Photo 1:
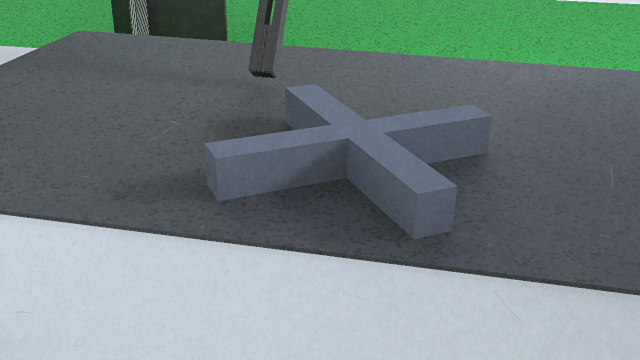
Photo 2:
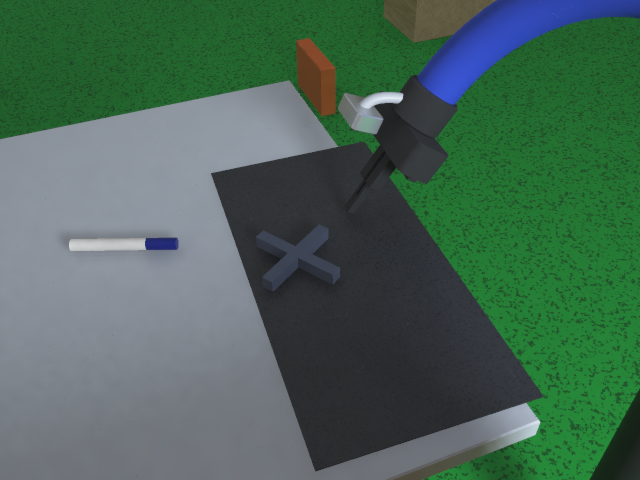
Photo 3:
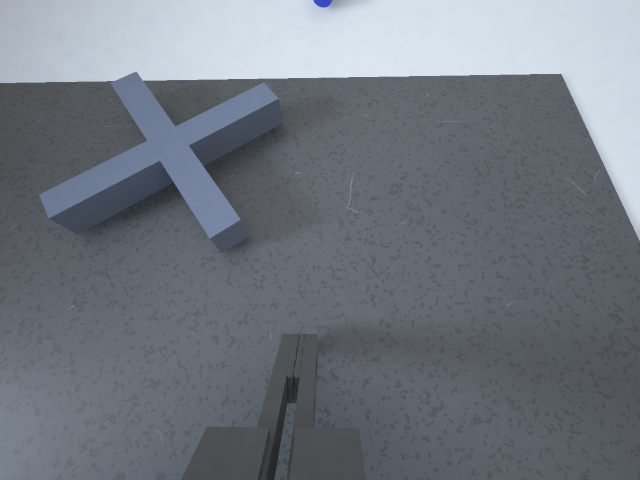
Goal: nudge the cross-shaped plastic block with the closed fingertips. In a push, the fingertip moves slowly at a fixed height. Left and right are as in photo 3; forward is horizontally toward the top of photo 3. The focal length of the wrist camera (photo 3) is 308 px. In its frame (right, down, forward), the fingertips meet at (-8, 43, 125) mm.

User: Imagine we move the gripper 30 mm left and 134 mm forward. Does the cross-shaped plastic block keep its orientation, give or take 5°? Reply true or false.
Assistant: false

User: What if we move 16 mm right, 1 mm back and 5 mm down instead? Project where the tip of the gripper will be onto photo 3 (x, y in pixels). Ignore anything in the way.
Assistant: (338, 349)

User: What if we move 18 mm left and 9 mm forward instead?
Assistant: (257, 321)
